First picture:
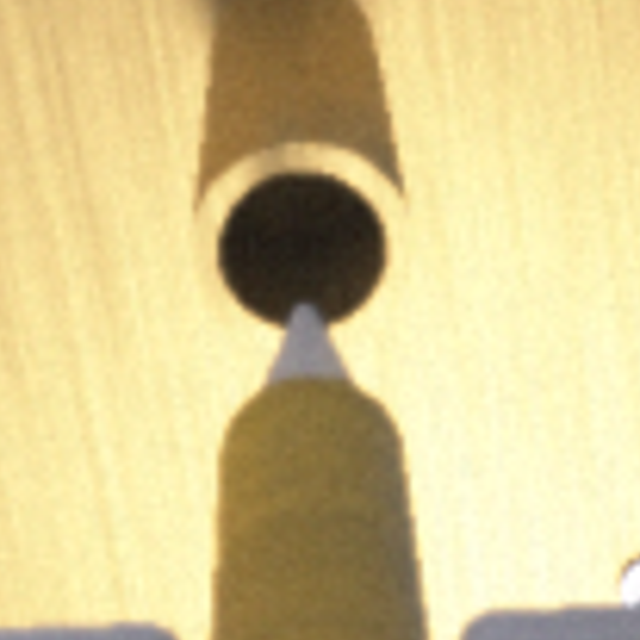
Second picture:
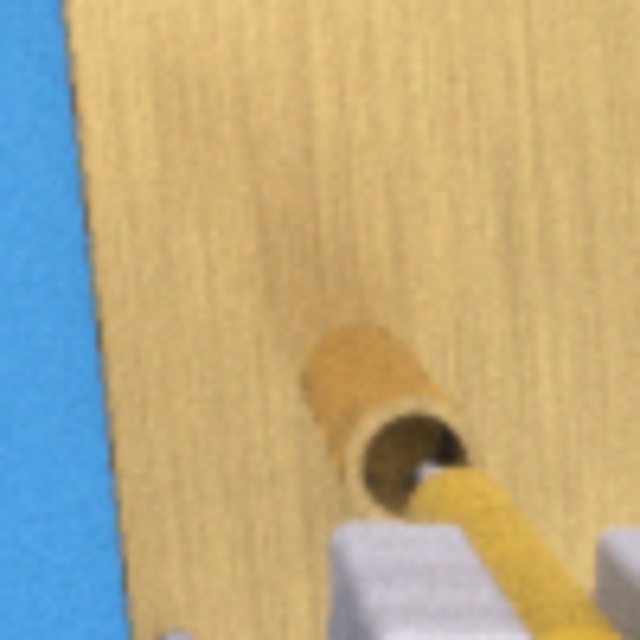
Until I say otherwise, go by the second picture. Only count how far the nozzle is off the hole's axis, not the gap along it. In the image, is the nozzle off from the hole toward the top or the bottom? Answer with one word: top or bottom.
top

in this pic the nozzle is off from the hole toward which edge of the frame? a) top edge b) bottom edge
a
